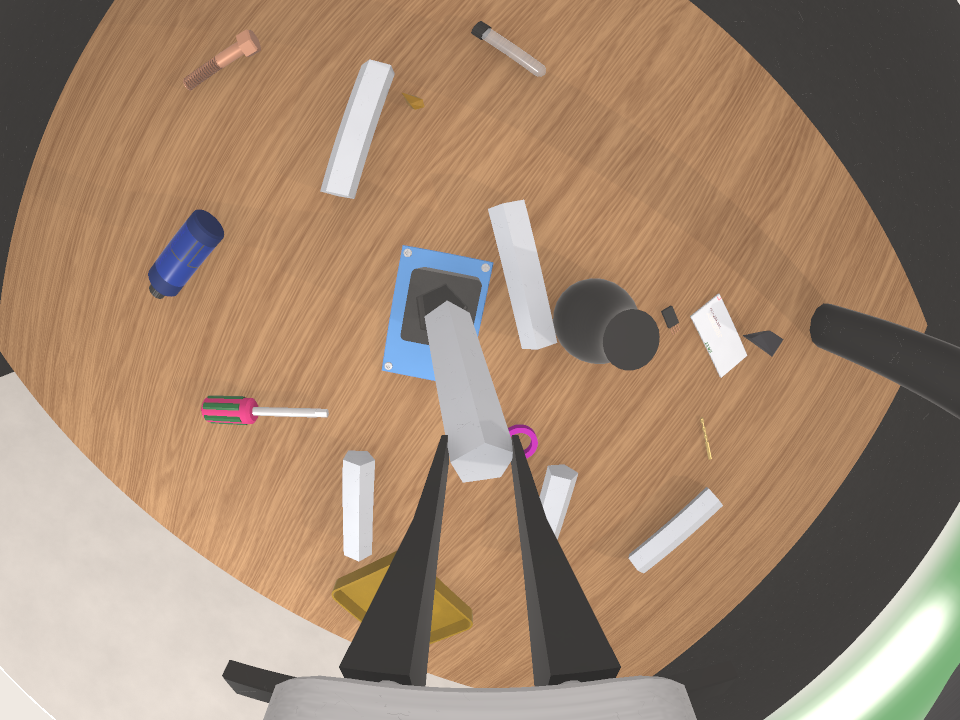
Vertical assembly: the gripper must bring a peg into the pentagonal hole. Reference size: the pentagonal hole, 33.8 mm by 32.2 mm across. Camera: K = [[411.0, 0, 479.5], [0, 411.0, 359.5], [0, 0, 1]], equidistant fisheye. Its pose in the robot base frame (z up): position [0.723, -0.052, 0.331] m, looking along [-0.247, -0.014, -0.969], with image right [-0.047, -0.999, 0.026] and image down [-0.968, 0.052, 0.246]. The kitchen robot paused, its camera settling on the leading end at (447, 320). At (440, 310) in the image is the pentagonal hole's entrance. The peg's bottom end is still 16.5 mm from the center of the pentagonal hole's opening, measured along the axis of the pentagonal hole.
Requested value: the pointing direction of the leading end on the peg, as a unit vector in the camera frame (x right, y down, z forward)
[-0.20, -0.63, 0.75]
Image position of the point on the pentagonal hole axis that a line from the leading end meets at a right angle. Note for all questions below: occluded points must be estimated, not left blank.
(438, 314)
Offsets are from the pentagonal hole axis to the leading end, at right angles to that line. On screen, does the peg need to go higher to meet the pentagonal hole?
Yes
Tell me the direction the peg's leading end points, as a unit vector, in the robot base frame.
[0.43, 0.15, -0.89]
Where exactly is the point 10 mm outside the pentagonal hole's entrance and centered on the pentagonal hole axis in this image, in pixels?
(439, 312)
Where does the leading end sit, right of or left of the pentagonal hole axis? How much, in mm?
5.4 mm right
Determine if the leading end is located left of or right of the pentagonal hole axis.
Right
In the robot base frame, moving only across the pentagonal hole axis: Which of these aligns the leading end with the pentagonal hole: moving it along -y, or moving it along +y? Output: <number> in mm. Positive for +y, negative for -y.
5.2
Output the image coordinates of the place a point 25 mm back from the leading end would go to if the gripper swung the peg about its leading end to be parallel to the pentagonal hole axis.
(445, 327)
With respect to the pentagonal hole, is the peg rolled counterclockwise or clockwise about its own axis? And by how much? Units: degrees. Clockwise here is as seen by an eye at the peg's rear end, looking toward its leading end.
12° counterclockwise
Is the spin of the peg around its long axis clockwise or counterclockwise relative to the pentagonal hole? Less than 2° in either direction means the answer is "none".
Counterclockwise
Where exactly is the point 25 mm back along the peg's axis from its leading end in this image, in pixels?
(452, 344)
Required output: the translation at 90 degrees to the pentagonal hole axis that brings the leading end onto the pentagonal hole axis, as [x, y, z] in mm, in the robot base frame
[4.7, 5.2, 0.0]
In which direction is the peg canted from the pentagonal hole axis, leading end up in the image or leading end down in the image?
Up
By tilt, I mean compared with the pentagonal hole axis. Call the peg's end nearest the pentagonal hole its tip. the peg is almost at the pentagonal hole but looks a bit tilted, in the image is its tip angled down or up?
its tip is angled up.
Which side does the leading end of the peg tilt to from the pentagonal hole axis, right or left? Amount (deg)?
10° left
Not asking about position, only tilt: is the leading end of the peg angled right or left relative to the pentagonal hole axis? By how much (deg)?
10° left
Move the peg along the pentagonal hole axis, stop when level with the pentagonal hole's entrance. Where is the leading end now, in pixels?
(448, 317)
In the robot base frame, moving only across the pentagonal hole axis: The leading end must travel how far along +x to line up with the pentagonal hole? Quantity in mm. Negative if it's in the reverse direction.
4.7
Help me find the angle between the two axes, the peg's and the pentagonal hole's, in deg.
27
